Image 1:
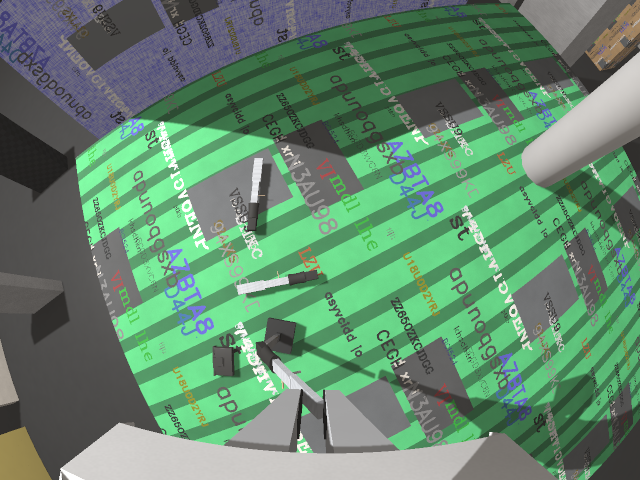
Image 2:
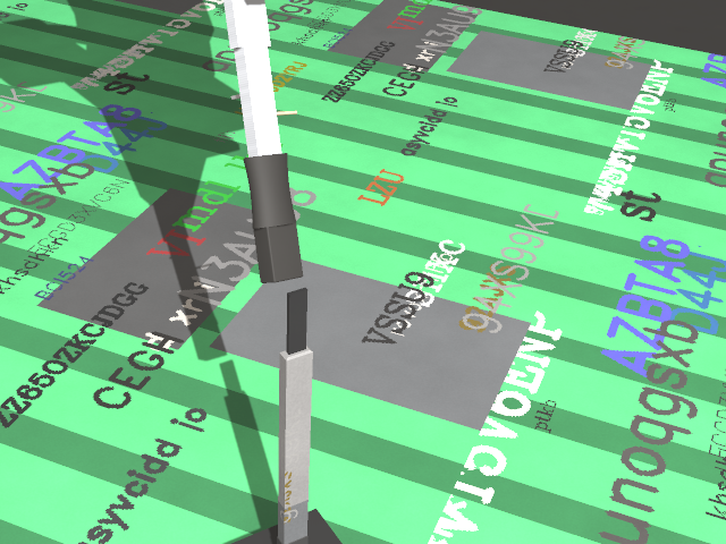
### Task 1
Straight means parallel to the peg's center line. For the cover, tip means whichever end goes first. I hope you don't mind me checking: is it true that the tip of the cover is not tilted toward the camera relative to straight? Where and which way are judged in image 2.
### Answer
No

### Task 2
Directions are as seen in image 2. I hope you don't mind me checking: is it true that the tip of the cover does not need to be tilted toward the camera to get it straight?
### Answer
Yes

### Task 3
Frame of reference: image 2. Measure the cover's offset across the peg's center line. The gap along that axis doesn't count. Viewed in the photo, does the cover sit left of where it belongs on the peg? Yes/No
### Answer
Yes

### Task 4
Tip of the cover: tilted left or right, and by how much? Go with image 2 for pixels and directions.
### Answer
Right by 8.5°

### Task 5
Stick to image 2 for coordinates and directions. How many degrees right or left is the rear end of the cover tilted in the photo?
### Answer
8.5° left.

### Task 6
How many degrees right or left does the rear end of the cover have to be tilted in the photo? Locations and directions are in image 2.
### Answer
8.5° right.

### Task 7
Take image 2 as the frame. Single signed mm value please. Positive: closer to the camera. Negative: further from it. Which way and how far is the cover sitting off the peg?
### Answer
1.6

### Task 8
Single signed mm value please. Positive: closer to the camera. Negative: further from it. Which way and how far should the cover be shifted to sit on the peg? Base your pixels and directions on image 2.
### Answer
-1.6
